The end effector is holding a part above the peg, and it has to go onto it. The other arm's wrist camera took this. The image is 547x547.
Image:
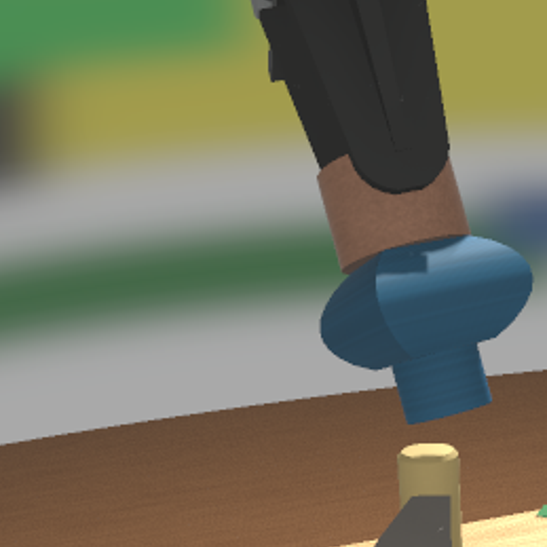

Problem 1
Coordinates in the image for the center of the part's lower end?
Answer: (449, 413)
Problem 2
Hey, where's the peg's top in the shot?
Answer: (427, 450)
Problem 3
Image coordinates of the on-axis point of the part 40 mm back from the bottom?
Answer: (402, 238)
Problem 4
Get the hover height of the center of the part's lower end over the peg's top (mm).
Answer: 9.3 mm
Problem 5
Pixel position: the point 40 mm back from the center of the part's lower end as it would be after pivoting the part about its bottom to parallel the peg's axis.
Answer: (441, 229)
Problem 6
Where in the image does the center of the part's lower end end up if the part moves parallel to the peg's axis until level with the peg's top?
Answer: (451, 453)
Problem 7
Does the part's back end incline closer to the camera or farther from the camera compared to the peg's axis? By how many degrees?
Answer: farther, 10 degrees
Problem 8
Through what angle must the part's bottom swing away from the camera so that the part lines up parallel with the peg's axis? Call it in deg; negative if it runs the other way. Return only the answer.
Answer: 10
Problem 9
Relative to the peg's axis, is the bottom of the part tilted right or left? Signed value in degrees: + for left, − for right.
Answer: -12
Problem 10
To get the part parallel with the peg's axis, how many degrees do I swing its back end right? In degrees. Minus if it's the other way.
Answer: 12
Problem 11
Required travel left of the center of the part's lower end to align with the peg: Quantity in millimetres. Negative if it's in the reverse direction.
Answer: 5.4
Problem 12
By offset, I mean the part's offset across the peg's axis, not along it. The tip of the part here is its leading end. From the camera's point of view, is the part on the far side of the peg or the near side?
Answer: The near side
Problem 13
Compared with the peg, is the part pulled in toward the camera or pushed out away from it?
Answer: Pulled in
